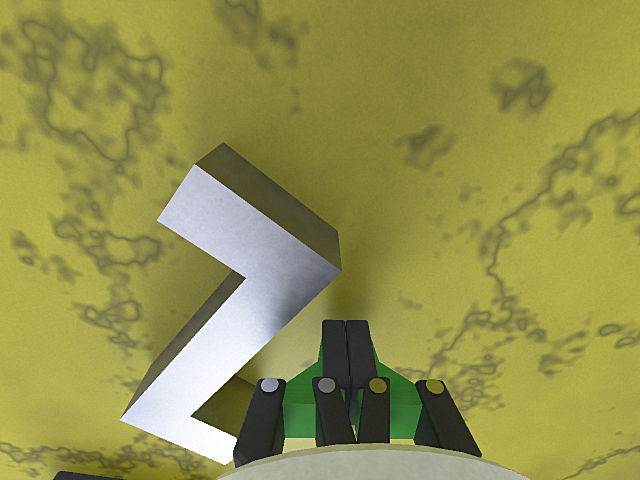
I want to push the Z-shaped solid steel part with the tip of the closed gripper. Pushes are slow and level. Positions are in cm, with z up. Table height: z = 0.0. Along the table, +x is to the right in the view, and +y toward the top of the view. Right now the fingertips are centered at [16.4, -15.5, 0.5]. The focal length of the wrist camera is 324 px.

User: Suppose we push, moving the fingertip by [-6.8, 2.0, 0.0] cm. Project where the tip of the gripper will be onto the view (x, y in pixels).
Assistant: [138, 292]

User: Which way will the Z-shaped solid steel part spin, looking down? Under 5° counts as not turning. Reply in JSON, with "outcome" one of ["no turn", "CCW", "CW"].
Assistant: {"outcome": "CCW"}

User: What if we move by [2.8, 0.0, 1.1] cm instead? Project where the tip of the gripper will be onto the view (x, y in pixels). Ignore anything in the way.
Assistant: [433, 363]
